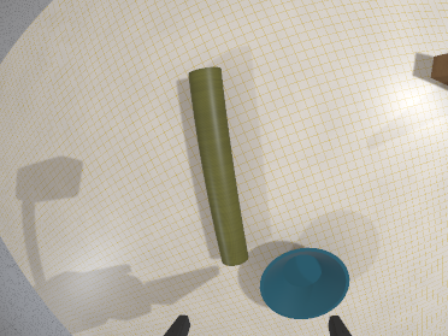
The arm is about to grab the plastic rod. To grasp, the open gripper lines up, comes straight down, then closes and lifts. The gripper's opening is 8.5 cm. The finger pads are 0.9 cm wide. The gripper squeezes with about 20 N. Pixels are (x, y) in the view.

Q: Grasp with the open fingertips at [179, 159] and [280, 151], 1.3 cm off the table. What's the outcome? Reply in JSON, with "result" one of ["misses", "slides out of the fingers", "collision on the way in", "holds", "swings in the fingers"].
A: {"result": "holds"}
